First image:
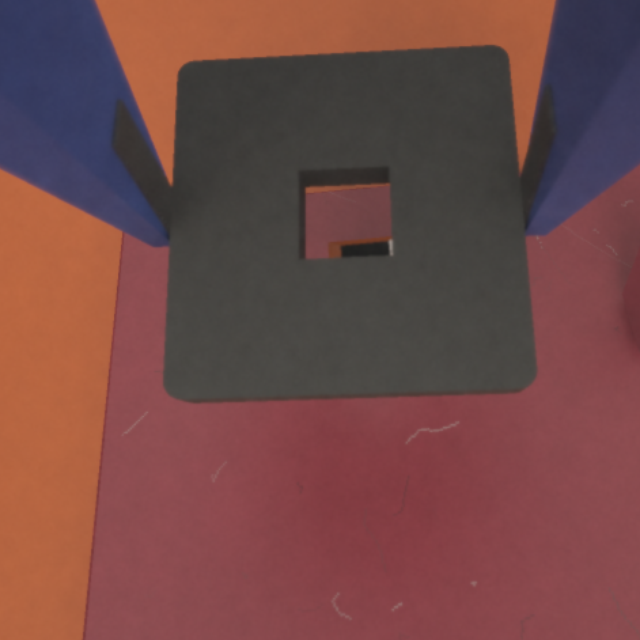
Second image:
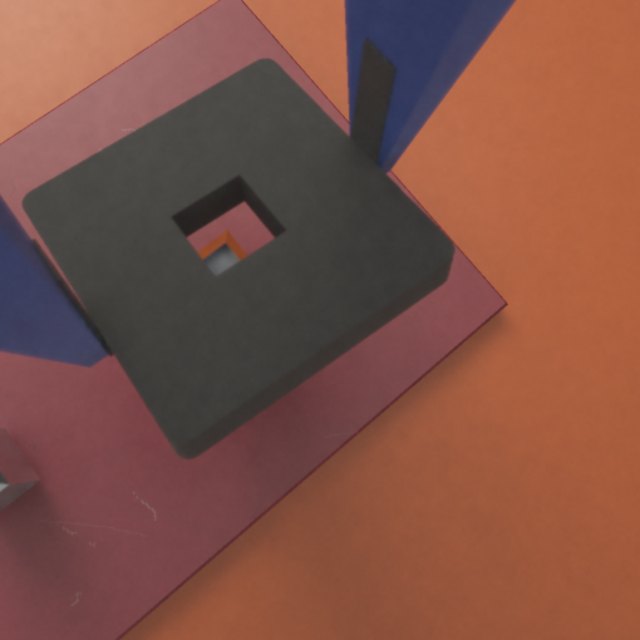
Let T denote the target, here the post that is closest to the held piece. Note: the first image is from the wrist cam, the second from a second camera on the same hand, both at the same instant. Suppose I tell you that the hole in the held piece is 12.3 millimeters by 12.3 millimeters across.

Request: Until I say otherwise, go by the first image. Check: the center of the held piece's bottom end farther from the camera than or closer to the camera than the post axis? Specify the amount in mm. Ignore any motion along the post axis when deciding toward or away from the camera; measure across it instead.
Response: Closer, 0.2 mm
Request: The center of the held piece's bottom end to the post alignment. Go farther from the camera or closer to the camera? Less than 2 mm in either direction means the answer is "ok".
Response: ok
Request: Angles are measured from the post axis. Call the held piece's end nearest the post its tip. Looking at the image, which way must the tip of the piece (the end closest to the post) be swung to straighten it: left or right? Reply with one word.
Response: left
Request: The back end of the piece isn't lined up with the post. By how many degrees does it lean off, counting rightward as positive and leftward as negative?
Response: -2.4°
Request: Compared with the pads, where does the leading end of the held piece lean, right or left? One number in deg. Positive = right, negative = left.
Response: 1.3
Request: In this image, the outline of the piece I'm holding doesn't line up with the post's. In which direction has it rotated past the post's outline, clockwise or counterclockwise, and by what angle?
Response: Clockwise, 4.2°.
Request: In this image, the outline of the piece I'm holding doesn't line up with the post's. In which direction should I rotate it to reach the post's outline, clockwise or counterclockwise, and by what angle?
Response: Counterclockwise, 4.2°.
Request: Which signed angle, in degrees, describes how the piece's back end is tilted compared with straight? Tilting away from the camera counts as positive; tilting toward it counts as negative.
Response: -17.4°
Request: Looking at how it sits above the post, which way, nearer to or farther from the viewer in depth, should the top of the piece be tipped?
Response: Away from the viewer
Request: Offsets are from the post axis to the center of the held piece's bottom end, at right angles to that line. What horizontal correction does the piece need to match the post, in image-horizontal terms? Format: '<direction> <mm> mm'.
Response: right 2.0 mm
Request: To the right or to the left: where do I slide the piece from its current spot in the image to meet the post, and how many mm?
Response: To the right, 2.0 mm
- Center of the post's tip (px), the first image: [366, 264]
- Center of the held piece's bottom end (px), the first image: [348, 226]
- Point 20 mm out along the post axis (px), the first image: [359, 188]
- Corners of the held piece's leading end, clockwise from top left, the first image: [190, 83], [503, 67], [531, 393], [177, 404]
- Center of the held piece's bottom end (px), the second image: [233, 248]
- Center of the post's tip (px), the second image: [221, 273]
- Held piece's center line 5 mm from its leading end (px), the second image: [230, 232]
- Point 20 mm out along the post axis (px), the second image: [226, 243]
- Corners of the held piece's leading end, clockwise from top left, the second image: [32, 224], [271, 83], [455, 276], [184, 467]
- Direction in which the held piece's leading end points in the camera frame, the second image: [0.10, 0.54, 0.84]
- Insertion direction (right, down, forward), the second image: [-0.06, 0.31, 0.95]
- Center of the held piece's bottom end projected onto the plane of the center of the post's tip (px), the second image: [230, 265]
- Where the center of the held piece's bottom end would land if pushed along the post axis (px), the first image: [353, 266]
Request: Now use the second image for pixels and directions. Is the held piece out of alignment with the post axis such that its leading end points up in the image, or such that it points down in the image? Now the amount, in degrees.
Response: Down, 14.9°
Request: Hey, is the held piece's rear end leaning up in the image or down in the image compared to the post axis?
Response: Up
